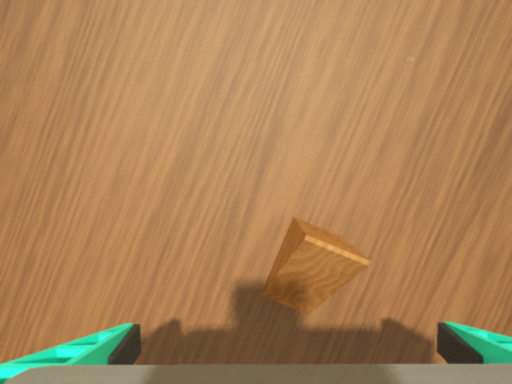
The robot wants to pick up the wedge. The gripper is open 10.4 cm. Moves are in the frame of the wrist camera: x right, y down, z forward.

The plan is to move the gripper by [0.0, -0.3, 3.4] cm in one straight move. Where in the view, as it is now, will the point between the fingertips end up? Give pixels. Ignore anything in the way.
[281, 299]

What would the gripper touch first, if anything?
Nothing
